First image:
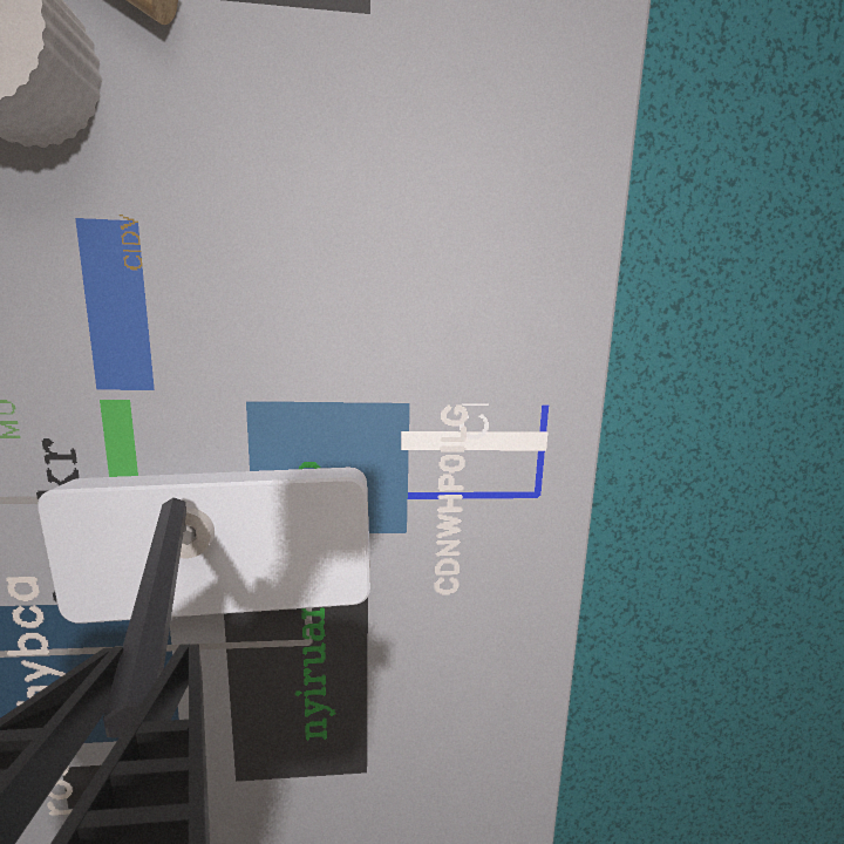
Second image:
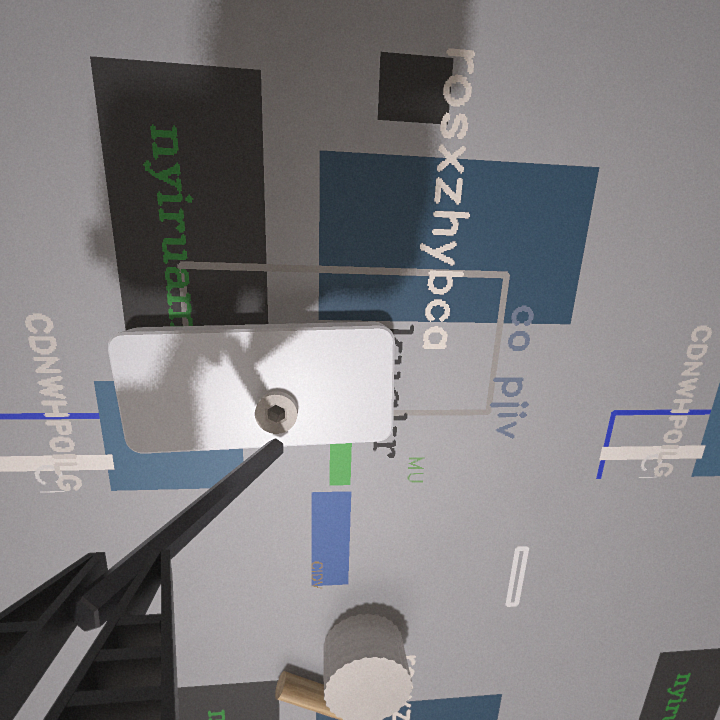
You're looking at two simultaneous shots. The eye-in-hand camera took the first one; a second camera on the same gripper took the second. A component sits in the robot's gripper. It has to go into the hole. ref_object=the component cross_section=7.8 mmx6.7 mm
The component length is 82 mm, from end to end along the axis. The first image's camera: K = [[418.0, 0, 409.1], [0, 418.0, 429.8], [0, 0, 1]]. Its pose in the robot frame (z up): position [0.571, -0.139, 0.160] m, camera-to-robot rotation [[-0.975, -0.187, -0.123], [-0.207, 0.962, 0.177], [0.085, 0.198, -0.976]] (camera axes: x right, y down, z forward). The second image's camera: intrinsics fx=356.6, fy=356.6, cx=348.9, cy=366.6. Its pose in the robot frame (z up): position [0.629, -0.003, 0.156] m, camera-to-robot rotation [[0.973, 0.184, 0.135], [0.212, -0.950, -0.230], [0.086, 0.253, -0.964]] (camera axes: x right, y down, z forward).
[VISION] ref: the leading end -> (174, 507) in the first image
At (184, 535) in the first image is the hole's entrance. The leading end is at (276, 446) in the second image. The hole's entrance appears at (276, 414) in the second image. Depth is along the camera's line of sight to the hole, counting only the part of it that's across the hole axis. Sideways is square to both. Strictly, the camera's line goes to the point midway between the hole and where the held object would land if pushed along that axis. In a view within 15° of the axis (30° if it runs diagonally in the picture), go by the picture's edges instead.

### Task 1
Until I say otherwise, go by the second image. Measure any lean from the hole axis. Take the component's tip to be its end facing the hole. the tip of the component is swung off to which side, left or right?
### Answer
right
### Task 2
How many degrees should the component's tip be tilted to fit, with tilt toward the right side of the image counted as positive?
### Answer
-20°
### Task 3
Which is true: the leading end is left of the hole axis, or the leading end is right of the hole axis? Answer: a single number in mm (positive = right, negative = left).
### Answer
+3
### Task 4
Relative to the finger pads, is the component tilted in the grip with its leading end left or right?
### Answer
Right
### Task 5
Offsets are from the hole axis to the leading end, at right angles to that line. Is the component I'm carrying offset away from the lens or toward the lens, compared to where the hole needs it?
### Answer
It's offset away from the lens.
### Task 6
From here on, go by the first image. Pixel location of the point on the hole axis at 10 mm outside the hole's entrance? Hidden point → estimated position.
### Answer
(171, 549)
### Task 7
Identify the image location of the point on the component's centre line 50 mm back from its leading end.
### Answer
(155, 599)
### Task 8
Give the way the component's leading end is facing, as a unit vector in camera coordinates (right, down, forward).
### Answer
[-0.41, -0.26, 0.88]
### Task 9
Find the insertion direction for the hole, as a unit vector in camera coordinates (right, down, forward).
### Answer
[-0.09, -0.20, 0.98]
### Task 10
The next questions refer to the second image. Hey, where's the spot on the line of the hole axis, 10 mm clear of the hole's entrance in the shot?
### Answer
(273, 424)
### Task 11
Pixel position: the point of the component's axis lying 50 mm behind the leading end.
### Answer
(195, 516)
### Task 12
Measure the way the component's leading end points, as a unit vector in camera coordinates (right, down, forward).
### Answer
[0.24, -0.17, 0.95]
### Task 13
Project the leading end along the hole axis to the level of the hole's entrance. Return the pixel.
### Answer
(277, 441)
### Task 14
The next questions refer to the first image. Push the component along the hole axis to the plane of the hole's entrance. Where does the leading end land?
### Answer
(180, 502)
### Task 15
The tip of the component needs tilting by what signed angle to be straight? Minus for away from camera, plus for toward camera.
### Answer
+12°
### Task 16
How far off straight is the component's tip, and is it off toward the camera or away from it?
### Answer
12°, away from the camera
